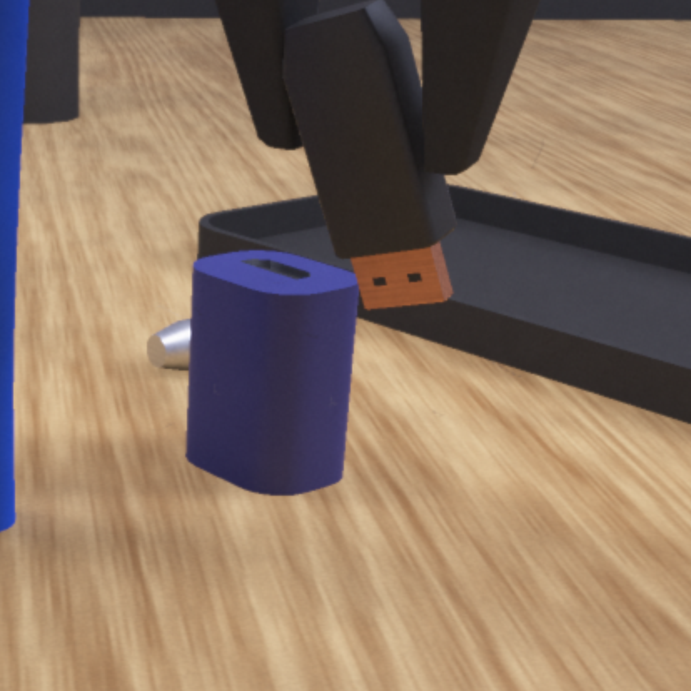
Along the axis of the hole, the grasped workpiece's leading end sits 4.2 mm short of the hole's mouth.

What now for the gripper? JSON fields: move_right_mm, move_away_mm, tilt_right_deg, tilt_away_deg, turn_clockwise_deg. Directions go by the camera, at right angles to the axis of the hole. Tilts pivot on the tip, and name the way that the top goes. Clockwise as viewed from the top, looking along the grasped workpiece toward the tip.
{"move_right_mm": -21.6, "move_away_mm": 31.9, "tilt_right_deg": 20, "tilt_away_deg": 2, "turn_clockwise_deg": 13}
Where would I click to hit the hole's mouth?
x=278, y=268
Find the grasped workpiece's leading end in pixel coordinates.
x=411, y=300
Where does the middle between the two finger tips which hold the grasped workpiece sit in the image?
x=364, y=157
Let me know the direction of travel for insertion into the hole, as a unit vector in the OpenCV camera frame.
[-0.01, 0.90, 0.44]
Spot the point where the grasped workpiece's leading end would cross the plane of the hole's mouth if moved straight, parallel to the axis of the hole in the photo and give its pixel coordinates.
x=408, y=327
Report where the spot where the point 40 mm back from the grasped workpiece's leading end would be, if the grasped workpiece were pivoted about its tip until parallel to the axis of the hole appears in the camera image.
x=440, y=19
